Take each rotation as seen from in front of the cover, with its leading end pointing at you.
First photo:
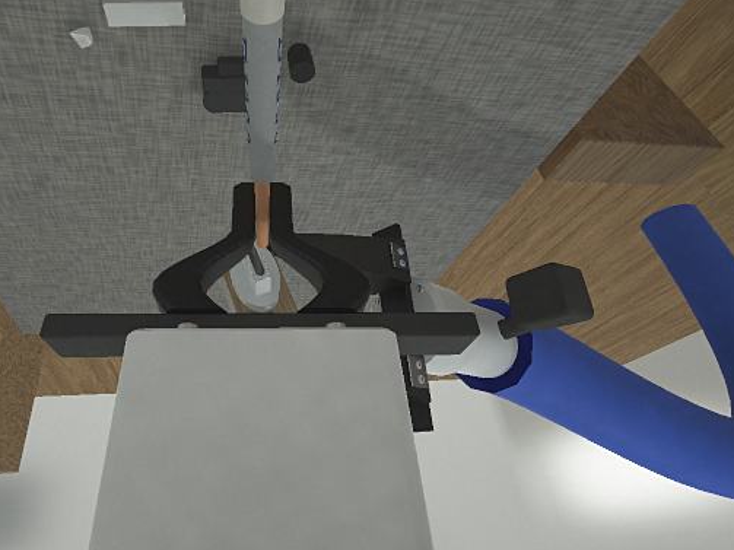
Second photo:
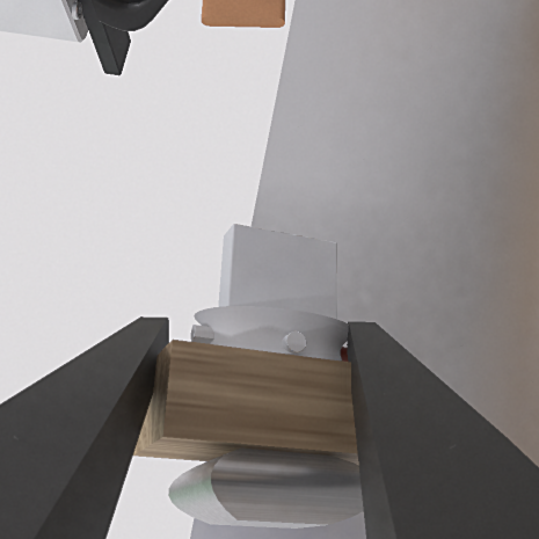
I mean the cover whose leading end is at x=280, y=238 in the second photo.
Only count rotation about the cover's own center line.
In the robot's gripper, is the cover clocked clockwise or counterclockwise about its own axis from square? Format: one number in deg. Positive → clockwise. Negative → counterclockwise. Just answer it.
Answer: -21.0
